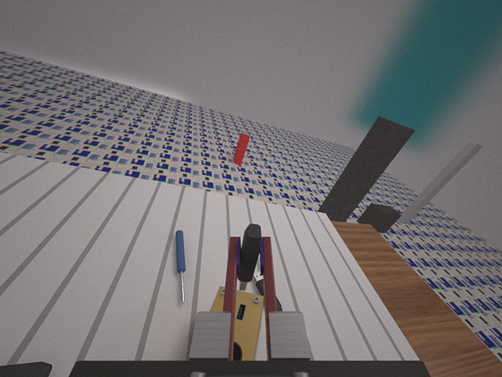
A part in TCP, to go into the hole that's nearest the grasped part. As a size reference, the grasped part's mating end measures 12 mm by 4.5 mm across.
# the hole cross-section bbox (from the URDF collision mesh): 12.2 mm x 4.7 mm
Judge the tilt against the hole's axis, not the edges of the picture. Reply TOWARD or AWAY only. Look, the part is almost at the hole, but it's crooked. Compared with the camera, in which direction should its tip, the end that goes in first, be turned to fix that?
TOWARD

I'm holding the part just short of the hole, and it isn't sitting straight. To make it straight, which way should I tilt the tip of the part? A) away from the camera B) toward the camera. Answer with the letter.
B

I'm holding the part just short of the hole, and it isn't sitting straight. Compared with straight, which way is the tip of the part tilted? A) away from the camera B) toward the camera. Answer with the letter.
A

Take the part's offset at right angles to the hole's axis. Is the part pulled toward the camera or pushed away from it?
pulled

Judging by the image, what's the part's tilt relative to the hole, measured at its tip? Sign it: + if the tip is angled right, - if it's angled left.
-7°

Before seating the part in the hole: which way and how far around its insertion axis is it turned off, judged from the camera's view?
counterclockwise 13°

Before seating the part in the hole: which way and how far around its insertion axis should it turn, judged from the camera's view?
clockwise 13°
